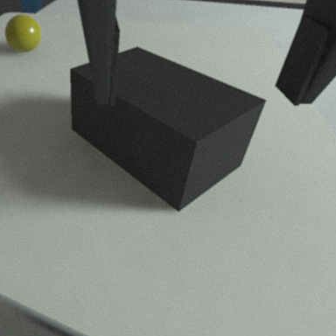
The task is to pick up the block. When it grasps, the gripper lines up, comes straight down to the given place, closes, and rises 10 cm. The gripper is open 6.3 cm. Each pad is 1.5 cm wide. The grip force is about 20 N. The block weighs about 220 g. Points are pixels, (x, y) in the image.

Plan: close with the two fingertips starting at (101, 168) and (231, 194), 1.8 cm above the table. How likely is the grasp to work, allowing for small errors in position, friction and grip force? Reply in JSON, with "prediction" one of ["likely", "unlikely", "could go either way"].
{"prediction": "unlikely"}
